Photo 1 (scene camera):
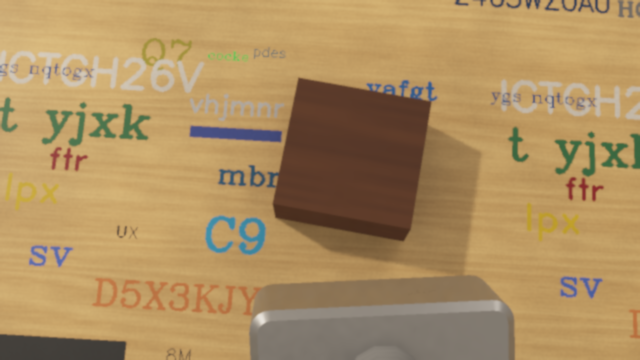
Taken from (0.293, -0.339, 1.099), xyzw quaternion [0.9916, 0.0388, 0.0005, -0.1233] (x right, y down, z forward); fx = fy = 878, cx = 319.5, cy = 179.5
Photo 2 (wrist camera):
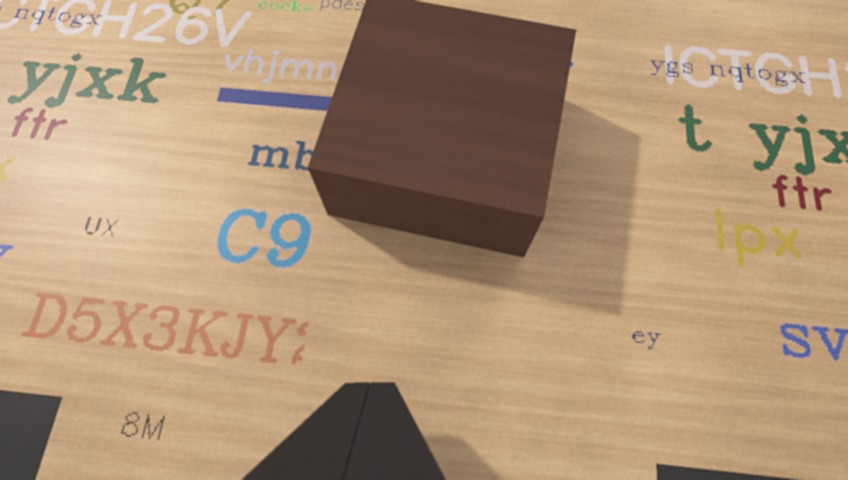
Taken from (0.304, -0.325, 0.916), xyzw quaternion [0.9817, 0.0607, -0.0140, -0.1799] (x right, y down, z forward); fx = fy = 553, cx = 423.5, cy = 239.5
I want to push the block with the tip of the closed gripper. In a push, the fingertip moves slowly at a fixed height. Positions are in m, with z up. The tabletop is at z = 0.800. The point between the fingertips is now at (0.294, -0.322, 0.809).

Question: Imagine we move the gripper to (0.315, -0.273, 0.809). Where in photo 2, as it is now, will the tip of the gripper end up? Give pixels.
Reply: (506, 196)

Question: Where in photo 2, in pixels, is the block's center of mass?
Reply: (446, 126)

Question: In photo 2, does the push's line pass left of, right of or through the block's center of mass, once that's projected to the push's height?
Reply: Right of it

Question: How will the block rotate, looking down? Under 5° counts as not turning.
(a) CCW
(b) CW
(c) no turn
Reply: a

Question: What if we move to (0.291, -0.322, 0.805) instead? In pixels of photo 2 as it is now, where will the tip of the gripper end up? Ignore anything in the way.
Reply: (362, 421)
